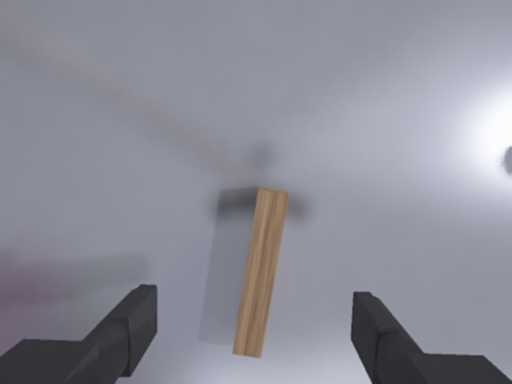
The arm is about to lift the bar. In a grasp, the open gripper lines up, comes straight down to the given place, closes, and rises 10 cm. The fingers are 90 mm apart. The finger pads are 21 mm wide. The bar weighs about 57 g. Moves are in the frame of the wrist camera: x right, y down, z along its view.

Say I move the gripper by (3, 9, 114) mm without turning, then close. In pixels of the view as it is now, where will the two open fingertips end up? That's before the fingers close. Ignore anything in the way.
(203, 270) and (315, 274)

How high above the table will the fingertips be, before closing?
21 mm

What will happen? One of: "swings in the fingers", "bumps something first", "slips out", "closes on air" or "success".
success

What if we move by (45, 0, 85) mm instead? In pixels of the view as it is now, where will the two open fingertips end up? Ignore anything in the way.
(255, 267) and (380, 271)

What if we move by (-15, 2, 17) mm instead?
(138, 301) and (312, 307)
